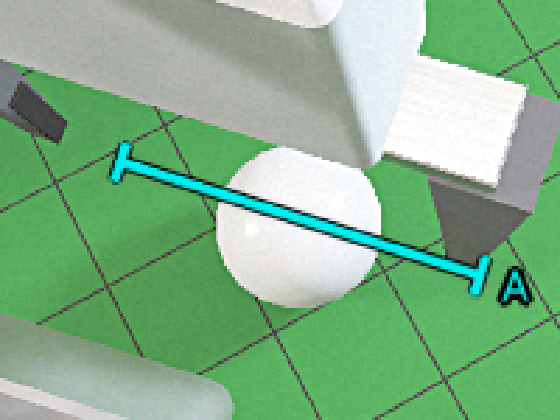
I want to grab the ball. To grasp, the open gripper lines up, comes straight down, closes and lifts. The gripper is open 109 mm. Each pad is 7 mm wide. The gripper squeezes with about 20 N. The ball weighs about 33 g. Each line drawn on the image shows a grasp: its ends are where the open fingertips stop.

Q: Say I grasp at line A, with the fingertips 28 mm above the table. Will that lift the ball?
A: Yes
